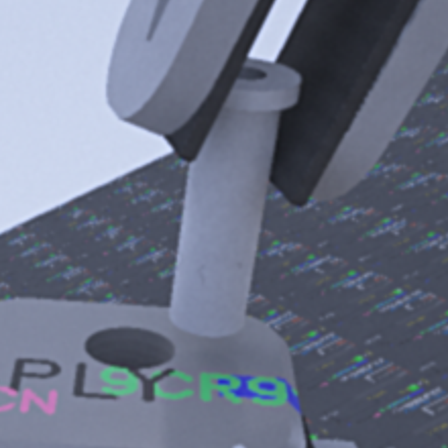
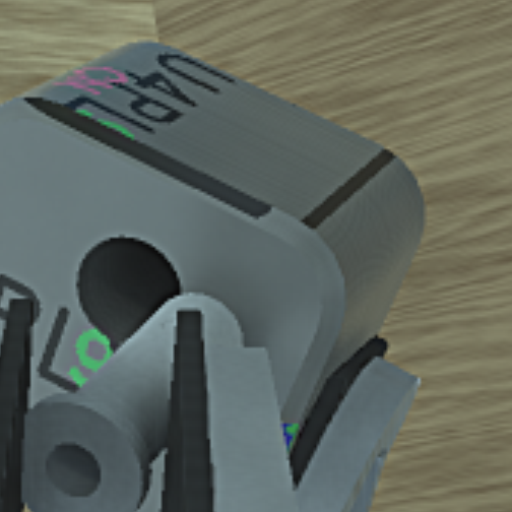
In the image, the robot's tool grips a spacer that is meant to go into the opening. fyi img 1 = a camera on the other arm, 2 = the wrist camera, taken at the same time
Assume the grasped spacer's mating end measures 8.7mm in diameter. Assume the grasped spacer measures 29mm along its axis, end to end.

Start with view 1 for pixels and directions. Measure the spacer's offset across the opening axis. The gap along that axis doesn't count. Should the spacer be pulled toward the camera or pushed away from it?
pulled

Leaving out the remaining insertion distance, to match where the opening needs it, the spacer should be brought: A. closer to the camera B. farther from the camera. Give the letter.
A

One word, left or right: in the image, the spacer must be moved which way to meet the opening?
left

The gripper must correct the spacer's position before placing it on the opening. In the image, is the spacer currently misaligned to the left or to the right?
To the right

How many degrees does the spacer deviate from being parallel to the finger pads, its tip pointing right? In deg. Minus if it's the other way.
21

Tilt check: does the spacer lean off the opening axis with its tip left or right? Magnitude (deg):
left, 2°

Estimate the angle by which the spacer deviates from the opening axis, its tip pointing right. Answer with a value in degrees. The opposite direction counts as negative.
-2
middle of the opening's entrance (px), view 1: (129, 347)
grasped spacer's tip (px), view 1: (206, 318)
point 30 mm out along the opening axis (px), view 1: (149, 93)
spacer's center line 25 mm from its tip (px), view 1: (238, 108)
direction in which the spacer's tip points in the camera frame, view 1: [-0.07, 0.81, 0.58]
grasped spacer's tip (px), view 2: (197, 337)
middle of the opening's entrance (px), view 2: (128, 292)
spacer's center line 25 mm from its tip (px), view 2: (91, 450)
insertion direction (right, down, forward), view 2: [0.44, -0.35, 0.83]
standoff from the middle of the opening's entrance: 3.9 mm
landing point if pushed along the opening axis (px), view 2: (212, 324)
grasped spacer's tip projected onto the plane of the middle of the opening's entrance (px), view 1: (203, 348)

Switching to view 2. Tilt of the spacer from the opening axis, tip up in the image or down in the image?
up

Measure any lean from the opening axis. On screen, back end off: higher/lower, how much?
Lower, 2°
